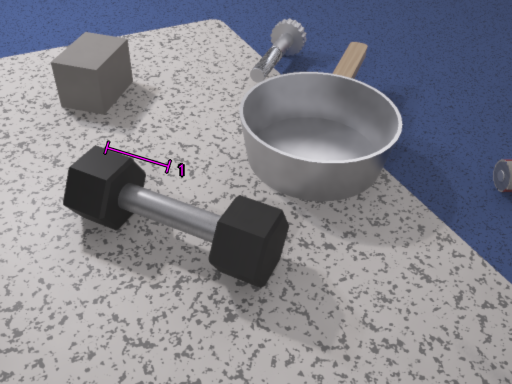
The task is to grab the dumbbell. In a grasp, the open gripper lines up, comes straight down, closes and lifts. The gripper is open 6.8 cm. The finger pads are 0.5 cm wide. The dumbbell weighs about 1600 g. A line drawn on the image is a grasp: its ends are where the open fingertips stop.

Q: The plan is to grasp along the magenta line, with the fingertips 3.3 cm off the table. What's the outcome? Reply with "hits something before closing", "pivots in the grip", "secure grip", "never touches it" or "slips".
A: never touches it
